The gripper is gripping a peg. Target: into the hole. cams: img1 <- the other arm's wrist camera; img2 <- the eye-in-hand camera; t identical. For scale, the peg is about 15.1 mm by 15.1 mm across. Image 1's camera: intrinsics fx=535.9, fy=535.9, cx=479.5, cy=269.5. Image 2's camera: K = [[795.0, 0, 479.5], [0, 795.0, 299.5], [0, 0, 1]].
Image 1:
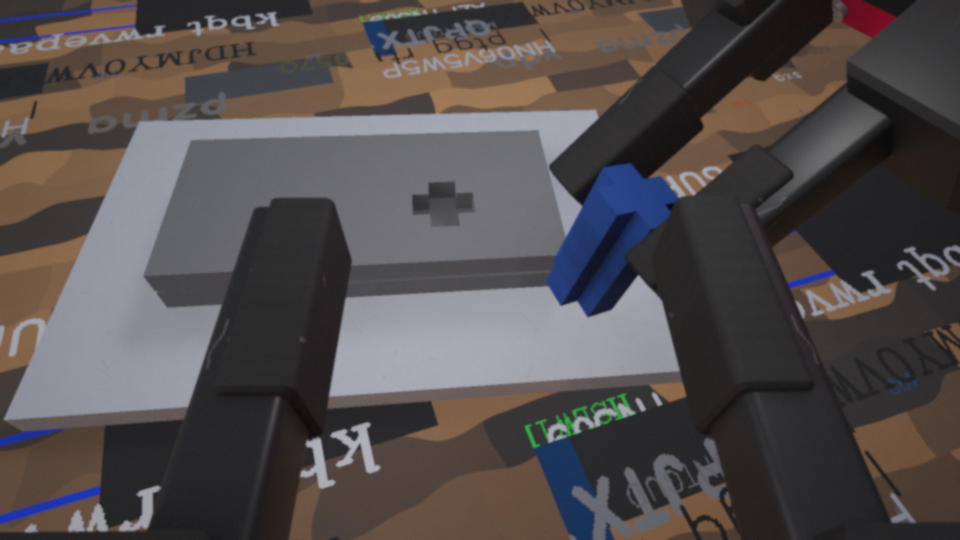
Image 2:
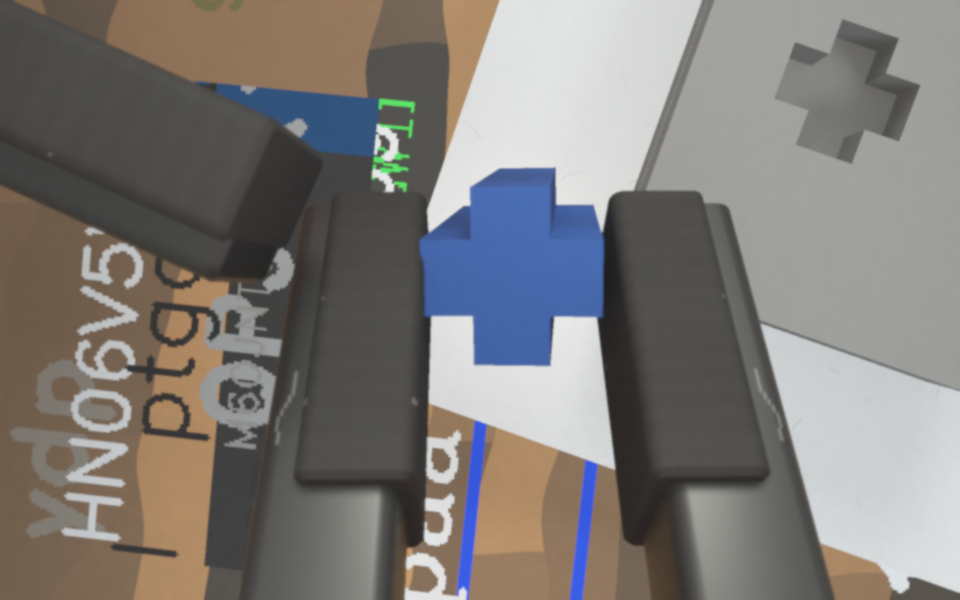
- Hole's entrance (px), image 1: [443, 203]
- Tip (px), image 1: [581, 285]
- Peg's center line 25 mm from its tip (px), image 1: [632, 206]
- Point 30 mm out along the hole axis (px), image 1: [441, 100]
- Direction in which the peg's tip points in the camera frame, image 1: [-0.22, 0.60, 0.77]
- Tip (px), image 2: [528, 233]
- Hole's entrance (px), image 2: [847, 91]
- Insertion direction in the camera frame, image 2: [0.04, -0.05, 1.00]
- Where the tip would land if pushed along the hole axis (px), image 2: [527, 234]
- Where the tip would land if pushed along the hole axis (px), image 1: [578, 295]
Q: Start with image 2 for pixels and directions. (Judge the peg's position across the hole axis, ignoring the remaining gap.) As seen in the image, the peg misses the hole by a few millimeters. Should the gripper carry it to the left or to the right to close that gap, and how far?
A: To the right, 37.7 mm
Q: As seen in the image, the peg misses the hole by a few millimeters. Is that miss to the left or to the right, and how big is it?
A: To the left, 37.7 mm
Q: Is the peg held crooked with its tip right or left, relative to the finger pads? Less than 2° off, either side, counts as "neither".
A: Right
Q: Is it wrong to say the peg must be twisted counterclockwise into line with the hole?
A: Yes
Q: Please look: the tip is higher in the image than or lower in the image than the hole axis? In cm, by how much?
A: Lower, 1.67 cm
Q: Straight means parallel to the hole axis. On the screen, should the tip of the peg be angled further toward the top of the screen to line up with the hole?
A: No
